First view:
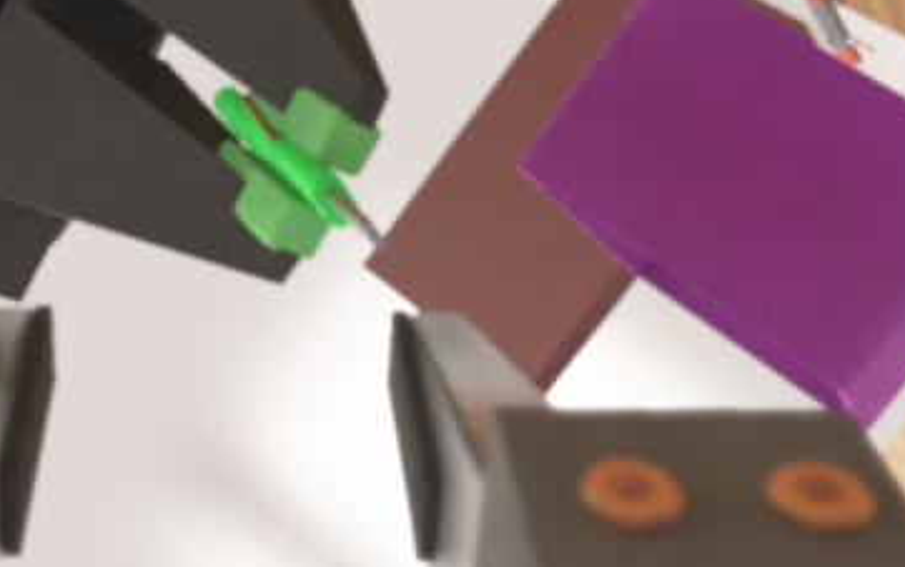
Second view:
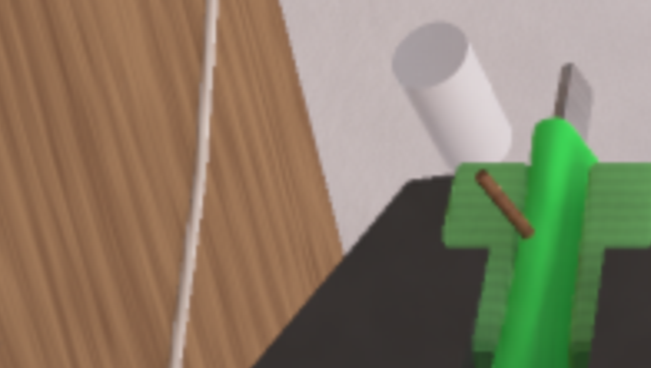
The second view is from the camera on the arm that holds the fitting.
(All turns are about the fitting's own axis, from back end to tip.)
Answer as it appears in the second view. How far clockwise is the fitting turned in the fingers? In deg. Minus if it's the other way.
-26
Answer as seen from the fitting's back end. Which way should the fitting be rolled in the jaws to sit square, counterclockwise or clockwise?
Clockwise
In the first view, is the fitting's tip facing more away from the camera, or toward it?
Toward
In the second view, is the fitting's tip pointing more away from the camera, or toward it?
Away
